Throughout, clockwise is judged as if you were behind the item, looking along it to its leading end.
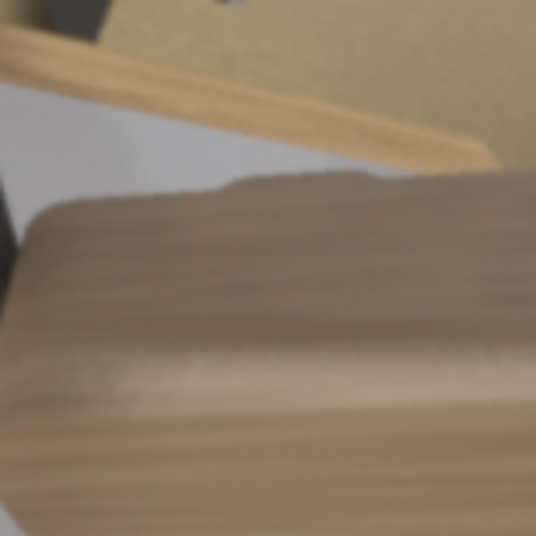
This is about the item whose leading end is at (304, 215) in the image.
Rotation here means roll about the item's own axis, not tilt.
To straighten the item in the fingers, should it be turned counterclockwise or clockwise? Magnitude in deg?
Clockwise, 9 degrees

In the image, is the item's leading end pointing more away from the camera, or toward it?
Away
